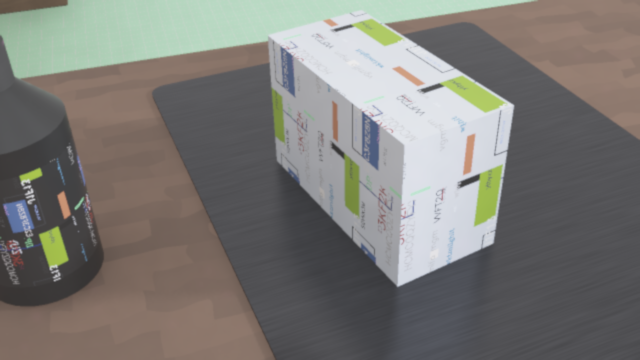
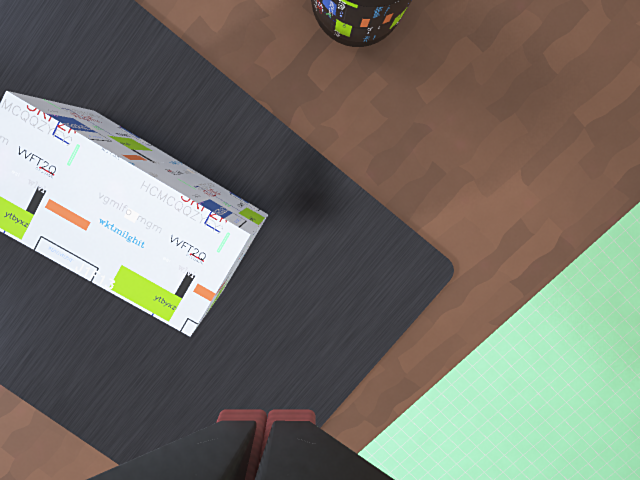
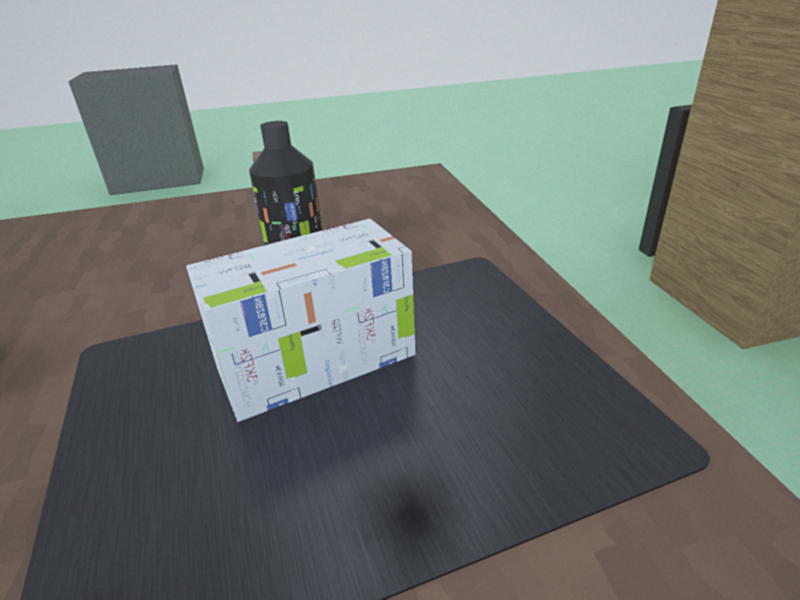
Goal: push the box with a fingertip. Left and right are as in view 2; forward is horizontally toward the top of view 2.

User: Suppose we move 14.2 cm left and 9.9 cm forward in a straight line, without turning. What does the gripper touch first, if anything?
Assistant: Nothing
